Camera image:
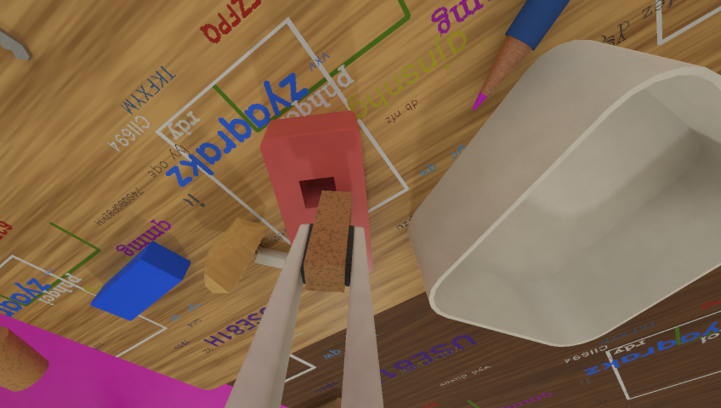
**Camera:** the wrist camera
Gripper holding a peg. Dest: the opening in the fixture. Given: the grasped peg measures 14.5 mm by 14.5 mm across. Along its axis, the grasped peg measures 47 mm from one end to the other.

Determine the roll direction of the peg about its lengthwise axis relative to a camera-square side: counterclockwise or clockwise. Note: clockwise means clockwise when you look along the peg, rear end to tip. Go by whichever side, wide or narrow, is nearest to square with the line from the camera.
Counterclockwise
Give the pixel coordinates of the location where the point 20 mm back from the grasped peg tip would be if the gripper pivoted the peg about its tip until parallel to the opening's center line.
[338, 230]
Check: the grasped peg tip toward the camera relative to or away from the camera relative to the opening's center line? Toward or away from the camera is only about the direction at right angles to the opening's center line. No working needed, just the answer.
Away
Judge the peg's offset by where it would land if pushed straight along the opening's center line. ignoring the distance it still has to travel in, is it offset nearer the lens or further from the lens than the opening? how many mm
further from the lens, 5.4 mm
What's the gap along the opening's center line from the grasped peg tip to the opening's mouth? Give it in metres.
0.0012 m
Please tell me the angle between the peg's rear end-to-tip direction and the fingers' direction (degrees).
9
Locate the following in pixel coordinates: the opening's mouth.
[319, 193]
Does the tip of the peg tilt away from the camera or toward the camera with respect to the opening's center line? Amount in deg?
1° away
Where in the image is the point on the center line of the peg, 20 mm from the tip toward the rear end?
[332, 229]
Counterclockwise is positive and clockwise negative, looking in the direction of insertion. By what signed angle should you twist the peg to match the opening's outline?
+7°
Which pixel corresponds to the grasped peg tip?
[337, 203]
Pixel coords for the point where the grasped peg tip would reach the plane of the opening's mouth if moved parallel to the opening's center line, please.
[337, 202]
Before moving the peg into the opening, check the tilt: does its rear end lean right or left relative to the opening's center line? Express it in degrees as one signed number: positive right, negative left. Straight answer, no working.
-7
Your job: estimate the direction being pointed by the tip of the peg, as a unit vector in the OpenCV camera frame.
[0.04, -0.58, 0.81]
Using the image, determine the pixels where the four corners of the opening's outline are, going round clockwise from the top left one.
[298, 181], [333, 176], [338, 204], [305, 208]
